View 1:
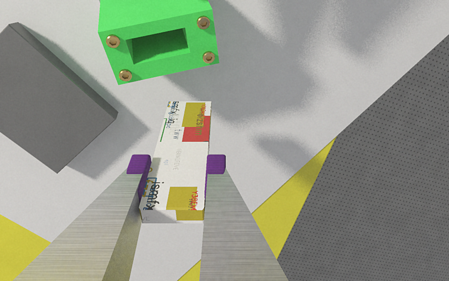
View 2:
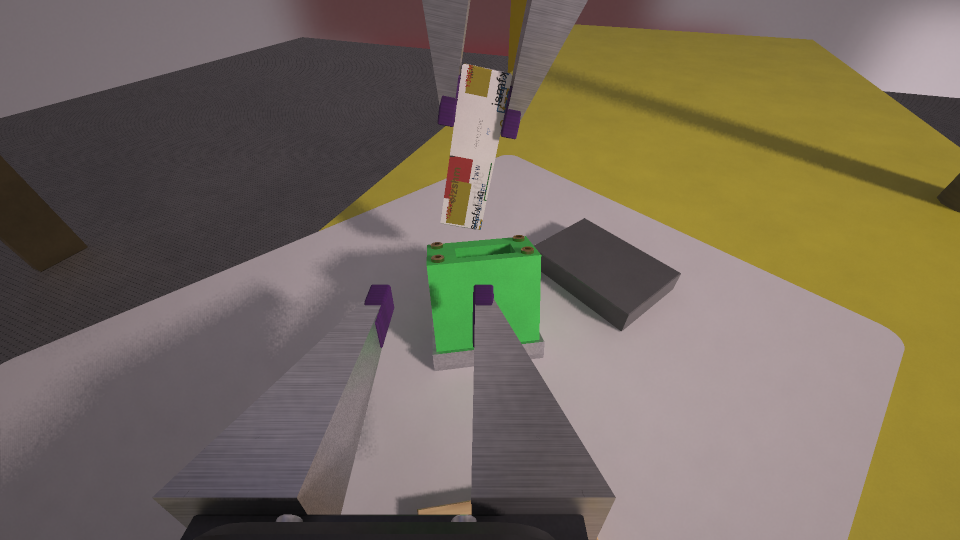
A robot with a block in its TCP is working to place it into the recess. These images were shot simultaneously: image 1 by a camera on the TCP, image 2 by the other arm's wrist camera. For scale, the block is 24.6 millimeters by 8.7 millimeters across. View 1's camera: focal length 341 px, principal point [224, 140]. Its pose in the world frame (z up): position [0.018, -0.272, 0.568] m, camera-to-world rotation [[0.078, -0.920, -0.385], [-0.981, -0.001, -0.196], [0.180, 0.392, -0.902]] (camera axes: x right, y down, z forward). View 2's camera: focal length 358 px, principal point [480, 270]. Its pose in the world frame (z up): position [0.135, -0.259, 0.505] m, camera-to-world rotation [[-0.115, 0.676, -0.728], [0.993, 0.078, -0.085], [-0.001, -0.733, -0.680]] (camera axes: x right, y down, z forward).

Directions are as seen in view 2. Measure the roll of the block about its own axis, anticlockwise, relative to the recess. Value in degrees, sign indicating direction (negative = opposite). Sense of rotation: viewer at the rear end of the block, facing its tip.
-7
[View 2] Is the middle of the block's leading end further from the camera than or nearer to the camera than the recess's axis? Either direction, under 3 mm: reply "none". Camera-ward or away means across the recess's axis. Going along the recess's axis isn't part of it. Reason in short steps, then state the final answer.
View 2: tip at [460, 224], recess at [484, 250]
View 1: tip at [190, 107], recess at [158, 46]
Let g be the gap along the axis, d the offset away from view 2's camera, and s the offset to the right in view 2
s ≈ -12.5 mm
In view 2 it looks 16.6 mm out along the axis: 0.94 g + 0.35 d + 0.01 s = 16.6
In view 1 it looks 36.6 mm out along the axis: 0.46 g + 0.89 d - 0.03 s = 36.6
Solving: g = 3.3 mm, d = 39.0 mm
=> Further
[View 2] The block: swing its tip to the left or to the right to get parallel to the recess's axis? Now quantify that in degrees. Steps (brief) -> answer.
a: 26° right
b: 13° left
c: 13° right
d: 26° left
Tip at [460, 224]
50 mm back along its center line: [475, 141]
If it were straight, that would be at [454, 138]
The difference has a component of 20.2 px to the right
At about 1.81 px/mm, that's 20.2 / 1.81 = 11.2 mm
Its rear end leans asin(11.2 / 50) = 13° that way, so its tip points to the left
=> c
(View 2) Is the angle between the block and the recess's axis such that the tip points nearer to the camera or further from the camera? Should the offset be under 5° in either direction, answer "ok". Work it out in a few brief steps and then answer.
If it were straight, the block would be seen about 74° from end-on
It's seen about 65° from end-on
Its rear end leans 74 - 65 = 9° nearer to the camera, so its tip points further from the camera
=> Further
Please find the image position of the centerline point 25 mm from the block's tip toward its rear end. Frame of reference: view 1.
[186, 130]
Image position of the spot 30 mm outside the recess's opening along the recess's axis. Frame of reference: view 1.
[164, 78]
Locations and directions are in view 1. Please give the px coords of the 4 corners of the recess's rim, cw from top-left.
[125, 39], [185, 27], [190, 52], [133, 64]
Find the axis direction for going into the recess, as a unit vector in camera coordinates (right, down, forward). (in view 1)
[-0.23, -0.67, 0.71]
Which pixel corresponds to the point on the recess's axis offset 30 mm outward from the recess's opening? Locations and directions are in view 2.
[481, 192]
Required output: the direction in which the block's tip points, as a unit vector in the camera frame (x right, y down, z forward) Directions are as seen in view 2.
[-0.18, 0.84, 0.52]
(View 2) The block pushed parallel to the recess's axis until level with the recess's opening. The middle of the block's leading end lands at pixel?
[461, 229]
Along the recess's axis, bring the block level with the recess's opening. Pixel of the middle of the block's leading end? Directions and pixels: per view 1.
[189, 104]
